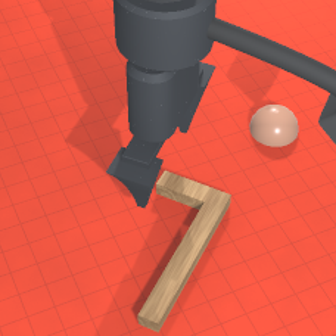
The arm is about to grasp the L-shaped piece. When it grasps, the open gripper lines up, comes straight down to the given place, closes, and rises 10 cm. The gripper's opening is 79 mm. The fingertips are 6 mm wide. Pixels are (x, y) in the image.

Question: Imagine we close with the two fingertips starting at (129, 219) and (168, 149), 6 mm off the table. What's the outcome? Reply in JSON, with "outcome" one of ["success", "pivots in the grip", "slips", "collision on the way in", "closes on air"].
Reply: {"outcome": "closes on air"}
